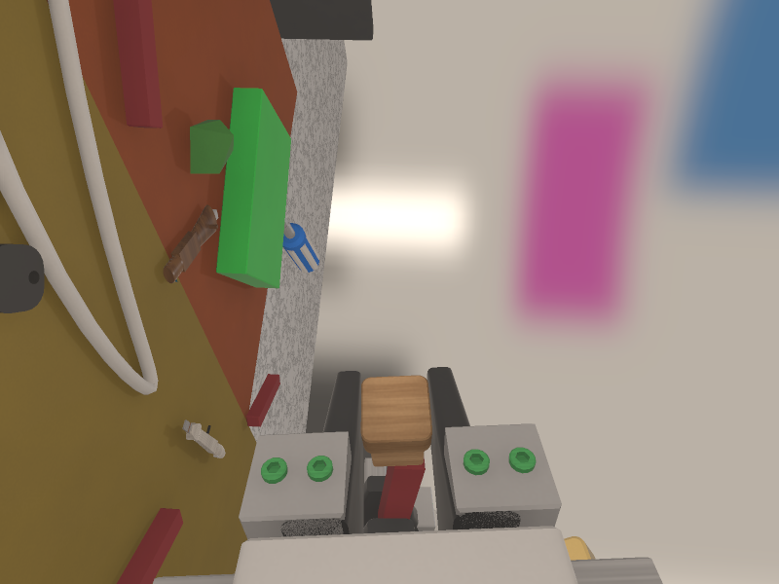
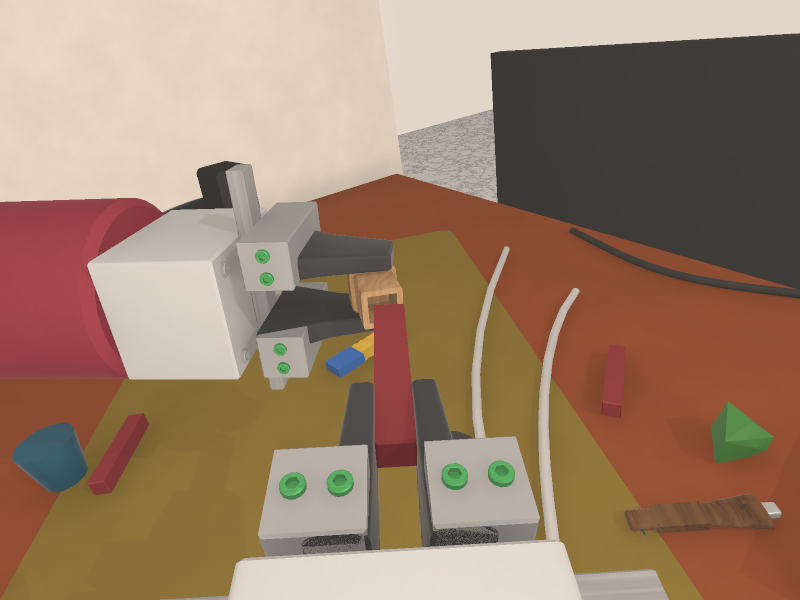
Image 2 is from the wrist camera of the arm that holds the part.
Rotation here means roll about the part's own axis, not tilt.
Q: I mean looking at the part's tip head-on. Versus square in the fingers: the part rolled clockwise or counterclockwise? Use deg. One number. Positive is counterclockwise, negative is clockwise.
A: 0
